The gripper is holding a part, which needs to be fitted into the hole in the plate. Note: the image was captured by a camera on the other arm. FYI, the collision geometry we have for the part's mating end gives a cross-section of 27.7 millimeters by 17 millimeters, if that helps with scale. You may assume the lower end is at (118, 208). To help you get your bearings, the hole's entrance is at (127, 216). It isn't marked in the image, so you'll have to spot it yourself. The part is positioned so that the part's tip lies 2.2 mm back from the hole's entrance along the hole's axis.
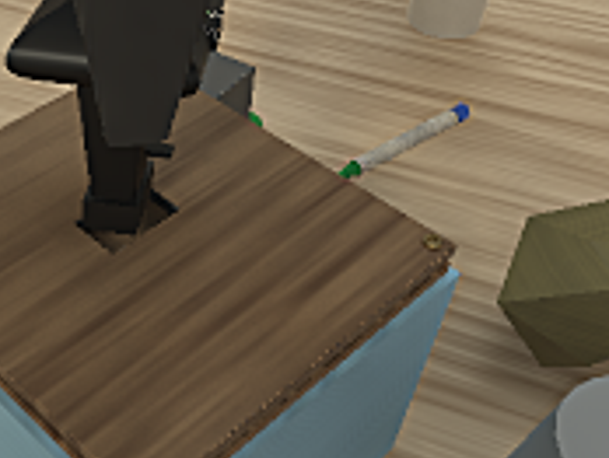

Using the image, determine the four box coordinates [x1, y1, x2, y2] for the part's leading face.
[84, 183, 150, 236]
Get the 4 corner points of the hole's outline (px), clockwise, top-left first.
(75, 223), (141, 182), (178, 209), (112, 252)
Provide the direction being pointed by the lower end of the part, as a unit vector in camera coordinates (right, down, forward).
[-0.03, 0.77, 0.64]
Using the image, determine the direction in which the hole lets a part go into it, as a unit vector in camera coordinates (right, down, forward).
[0.01, 0.67, 0.74]
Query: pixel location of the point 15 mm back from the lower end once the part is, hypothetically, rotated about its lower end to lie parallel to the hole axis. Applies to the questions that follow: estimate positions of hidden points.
(117, 172)
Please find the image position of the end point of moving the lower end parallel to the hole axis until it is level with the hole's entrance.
(118, 213)
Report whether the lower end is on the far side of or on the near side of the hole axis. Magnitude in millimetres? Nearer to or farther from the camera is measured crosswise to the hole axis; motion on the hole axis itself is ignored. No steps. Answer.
Far side, 1 mm
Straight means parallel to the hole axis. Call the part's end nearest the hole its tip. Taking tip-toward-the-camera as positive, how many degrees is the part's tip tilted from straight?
8.1 degrees
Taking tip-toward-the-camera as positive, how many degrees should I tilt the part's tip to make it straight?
-8.1 degrees
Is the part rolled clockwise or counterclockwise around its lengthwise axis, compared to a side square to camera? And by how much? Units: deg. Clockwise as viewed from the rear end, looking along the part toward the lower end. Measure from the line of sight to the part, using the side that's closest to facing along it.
Clockwise, 10.8°
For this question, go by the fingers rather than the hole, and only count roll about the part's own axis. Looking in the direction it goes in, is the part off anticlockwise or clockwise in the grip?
clockwise
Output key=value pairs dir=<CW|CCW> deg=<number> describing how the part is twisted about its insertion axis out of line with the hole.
dir=CCW deg=36.4
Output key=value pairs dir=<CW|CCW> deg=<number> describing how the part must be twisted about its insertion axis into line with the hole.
dir=CW deg=36.4
